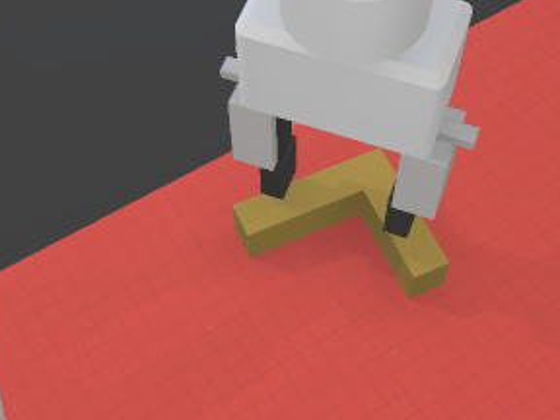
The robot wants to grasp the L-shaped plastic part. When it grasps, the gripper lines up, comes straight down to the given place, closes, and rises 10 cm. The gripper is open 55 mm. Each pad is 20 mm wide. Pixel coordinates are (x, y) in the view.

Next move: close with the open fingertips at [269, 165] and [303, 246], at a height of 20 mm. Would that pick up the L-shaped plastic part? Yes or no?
Yes
